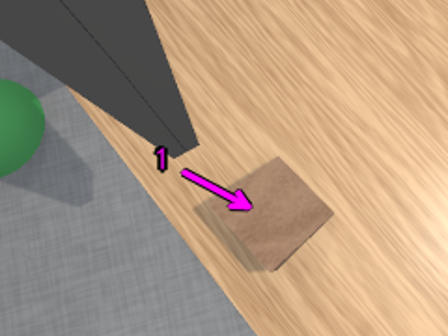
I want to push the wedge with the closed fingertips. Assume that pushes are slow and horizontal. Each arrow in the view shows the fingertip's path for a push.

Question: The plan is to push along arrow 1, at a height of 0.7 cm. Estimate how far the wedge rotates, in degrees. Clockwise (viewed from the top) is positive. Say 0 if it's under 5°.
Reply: 0
